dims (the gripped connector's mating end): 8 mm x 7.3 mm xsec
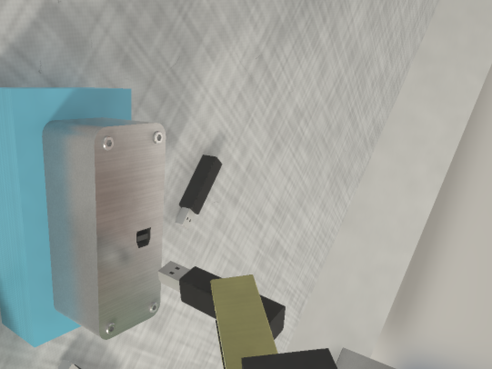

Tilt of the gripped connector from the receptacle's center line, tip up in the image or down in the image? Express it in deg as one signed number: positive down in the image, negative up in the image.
-3.3
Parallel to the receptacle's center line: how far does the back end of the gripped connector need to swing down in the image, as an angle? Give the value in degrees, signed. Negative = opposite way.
-3.3
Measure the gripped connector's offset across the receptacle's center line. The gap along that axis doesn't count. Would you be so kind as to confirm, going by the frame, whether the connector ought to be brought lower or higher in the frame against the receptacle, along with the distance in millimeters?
Higher, 10.3 mm
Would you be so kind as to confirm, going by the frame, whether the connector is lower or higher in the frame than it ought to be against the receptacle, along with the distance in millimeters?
Lower, 10.3 mm
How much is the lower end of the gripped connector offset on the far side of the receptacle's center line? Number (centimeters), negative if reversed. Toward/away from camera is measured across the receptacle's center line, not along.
0.65
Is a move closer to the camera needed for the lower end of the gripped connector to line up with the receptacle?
Yes
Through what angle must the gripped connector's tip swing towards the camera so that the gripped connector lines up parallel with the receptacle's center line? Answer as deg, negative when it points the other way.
-3.0
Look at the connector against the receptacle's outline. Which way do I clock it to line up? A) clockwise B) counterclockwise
A
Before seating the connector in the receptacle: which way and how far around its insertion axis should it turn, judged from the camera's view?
clockwise 16.5°
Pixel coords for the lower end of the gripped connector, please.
(164, 272)
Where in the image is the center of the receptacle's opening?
(143, 238)
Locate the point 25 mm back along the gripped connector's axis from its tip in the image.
(215, 296)
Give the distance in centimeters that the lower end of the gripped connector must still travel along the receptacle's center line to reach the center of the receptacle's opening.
1.16 cm
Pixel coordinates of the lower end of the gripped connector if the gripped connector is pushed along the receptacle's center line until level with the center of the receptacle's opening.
(144, 264)
